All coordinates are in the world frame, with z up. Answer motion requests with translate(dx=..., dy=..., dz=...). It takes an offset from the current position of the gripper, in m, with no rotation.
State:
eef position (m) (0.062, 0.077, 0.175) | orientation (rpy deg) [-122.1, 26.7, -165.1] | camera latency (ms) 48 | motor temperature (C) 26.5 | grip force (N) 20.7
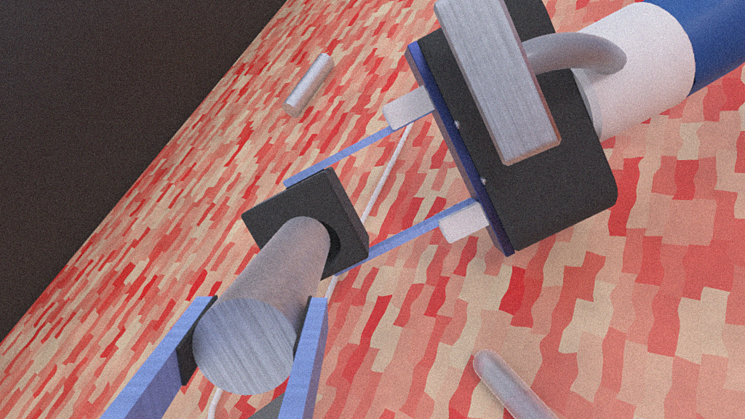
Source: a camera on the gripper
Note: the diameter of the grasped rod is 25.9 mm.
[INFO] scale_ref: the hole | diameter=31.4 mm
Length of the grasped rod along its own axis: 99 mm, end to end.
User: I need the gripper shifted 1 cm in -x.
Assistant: translate(dx=-0.010, dy=0.000, dz=0.000)
